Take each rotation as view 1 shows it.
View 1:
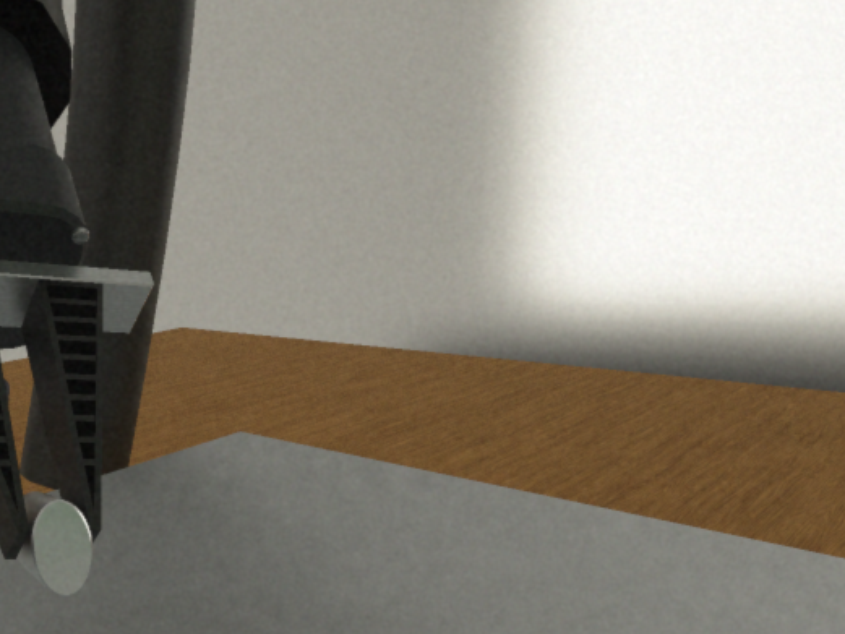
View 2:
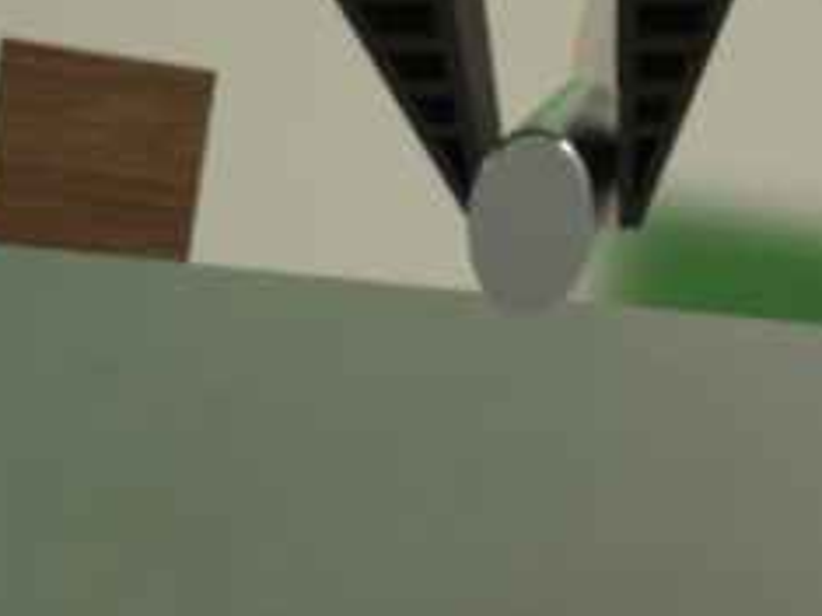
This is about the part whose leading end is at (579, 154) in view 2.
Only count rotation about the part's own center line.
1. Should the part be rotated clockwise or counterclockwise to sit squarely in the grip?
Clockwise

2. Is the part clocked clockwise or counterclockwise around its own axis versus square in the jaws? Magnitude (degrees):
8° counterclockwise
